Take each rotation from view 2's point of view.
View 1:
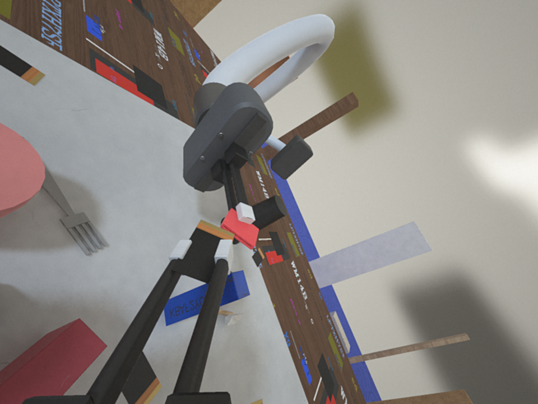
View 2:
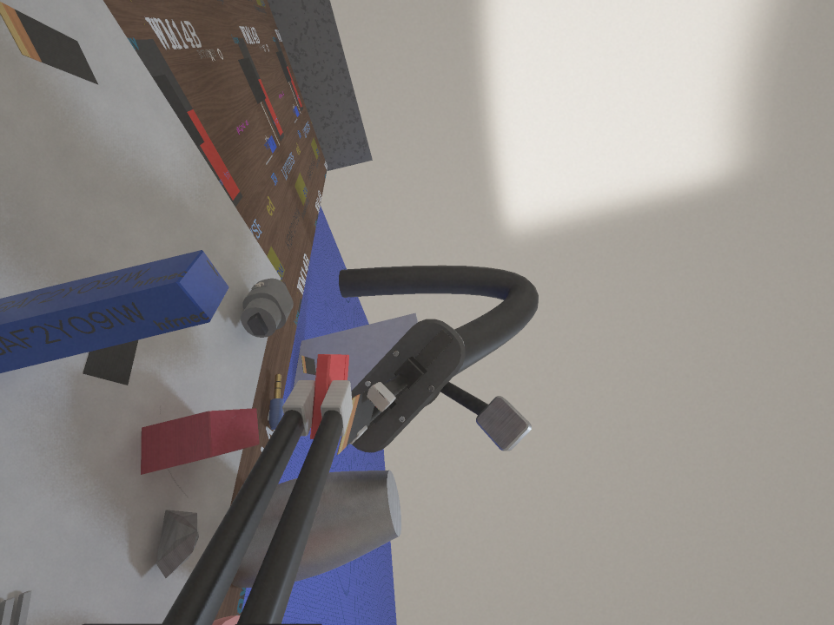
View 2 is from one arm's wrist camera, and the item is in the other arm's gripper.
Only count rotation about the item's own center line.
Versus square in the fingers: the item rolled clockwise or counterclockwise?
counterclockwise
